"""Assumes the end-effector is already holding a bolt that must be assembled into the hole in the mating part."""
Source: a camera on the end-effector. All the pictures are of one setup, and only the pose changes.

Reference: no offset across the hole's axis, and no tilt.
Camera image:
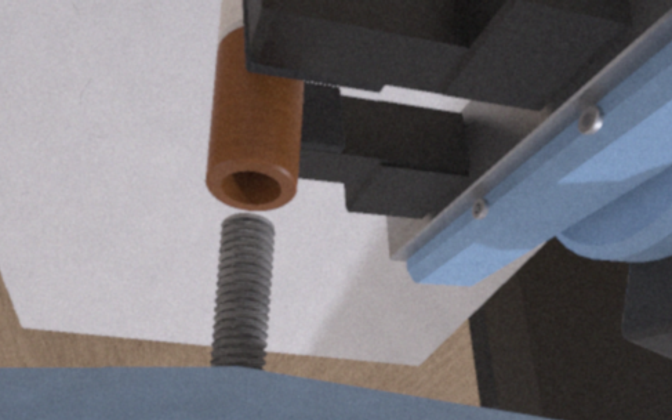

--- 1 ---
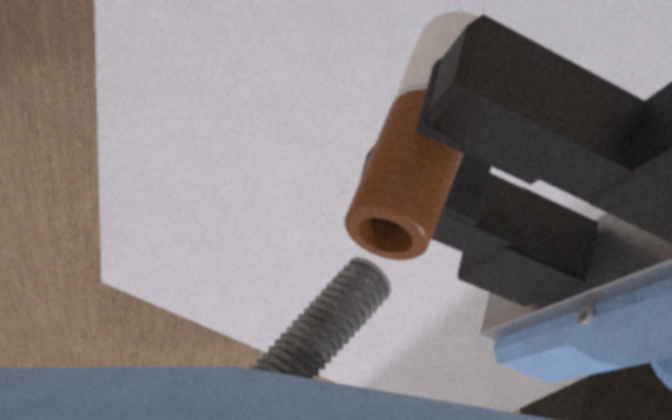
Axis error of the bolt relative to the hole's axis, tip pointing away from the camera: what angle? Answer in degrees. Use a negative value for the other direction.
2

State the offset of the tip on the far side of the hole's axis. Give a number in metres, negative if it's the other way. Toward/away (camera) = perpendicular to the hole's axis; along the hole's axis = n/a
-0.004
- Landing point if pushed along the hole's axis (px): (390, 226)
